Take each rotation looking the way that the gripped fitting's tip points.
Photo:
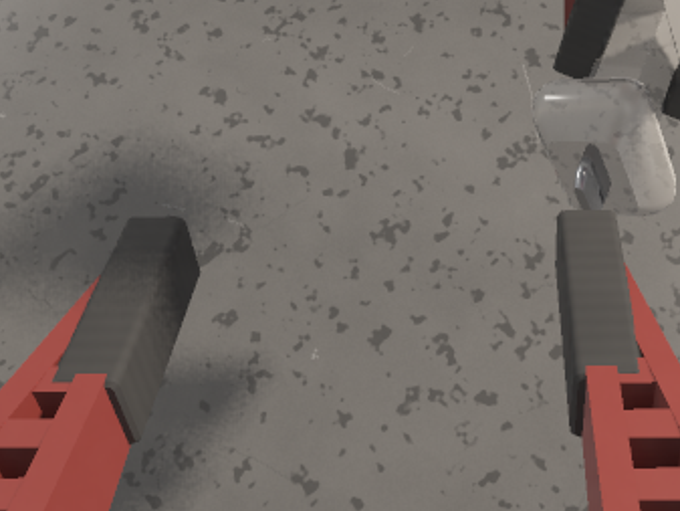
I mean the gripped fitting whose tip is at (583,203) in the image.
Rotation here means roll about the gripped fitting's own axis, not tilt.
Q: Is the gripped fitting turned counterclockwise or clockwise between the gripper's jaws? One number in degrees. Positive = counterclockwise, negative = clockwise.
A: -32
